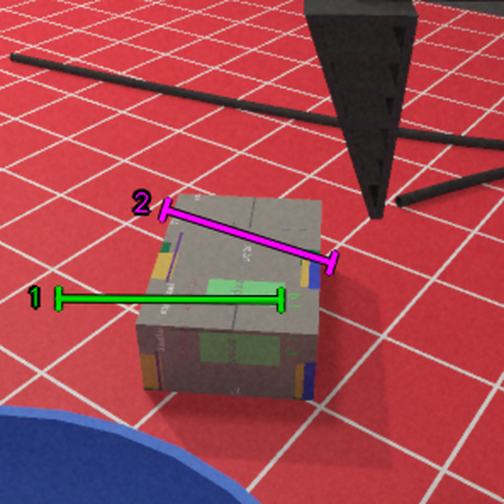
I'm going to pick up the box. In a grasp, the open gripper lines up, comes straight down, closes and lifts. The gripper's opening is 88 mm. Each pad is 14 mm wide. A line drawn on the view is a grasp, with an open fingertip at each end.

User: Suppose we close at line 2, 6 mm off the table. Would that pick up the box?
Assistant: No
